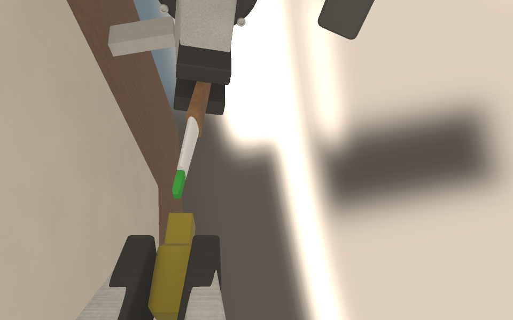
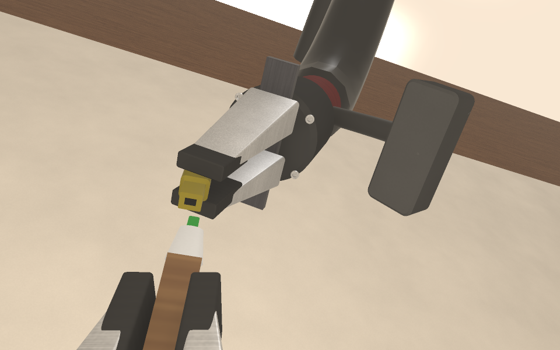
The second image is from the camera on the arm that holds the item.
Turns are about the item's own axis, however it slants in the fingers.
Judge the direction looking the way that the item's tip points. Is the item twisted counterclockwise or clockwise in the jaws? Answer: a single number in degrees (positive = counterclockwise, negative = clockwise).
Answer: -11.3
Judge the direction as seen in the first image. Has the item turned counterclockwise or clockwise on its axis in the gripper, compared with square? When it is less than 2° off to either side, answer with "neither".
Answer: counterclockwise
